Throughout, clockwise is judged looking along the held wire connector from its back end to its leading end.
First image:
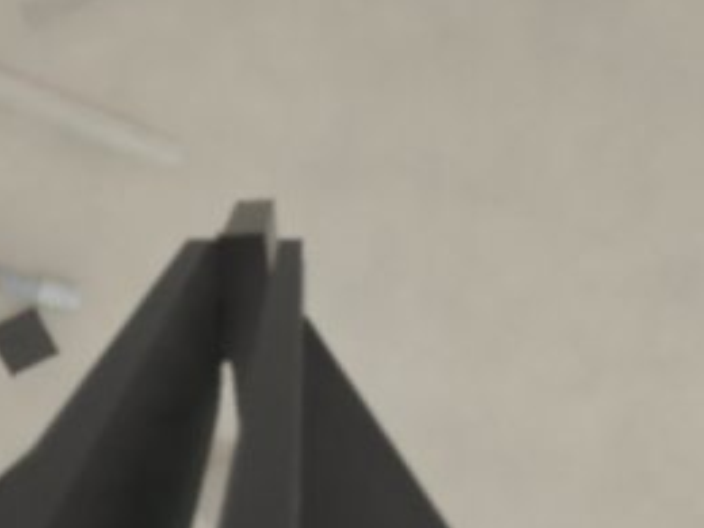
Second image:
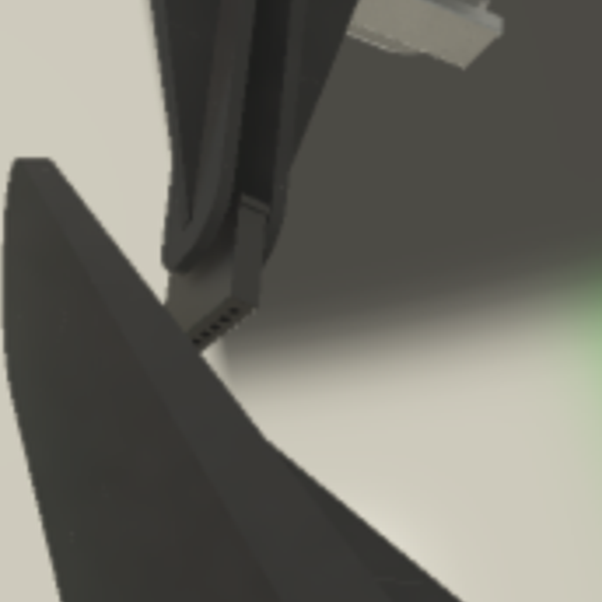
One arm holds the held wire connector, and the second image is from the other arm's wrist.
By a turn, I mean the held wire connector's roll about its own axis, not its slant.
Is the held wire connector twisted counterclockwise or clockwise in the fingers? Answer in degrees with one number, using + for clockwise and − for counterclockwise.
-4

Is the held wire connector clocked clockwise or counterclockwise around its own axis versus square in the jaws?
counterclockwise
